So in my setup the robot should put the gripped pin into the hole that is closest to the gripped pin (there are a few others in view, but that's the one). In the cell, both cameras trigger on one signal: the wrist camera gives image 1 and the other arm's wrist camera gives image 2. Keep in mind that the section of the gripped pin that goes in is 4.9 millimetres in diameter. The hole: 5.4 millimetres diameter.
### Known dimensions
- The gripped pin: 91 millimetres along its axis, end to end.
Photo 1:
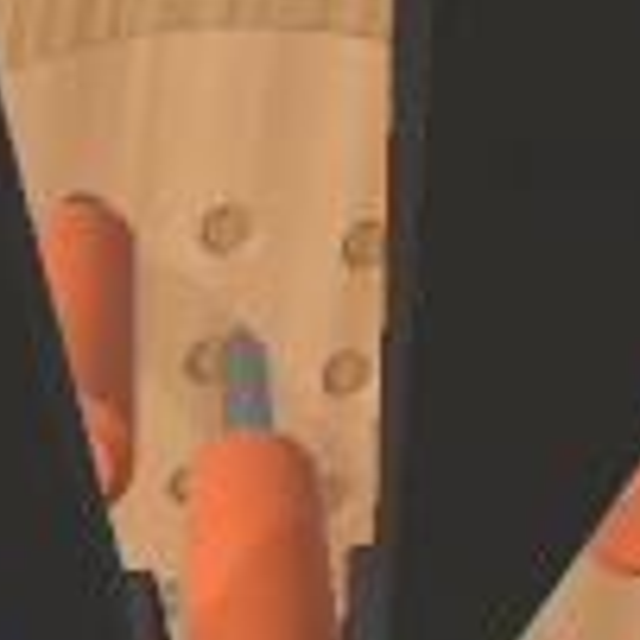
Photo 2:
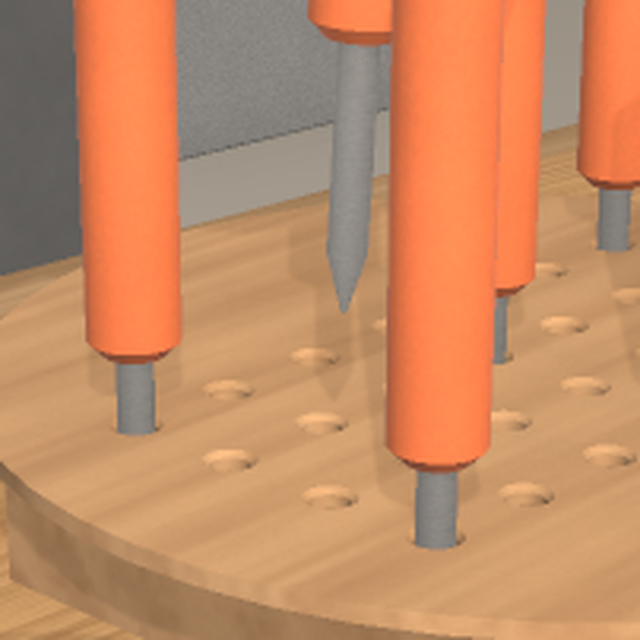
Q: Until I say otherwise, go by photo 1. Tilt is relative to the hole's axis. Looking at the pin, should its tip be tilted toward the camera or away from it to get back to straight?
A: away
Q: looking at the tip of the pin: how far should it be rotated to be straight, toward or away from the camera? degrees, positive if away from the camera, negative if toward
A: +3°
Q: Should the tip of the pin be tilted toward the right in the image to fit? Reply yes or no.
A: no
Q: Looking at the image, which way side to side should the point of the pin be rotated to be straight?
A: Left
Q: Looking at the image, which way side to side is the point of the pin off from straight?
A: Right
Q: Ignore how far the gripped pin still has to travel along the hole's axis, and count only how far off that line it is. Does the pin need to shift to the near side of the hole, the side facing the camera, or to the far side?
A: near
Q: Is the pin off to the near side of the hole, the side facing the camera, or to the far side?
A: far
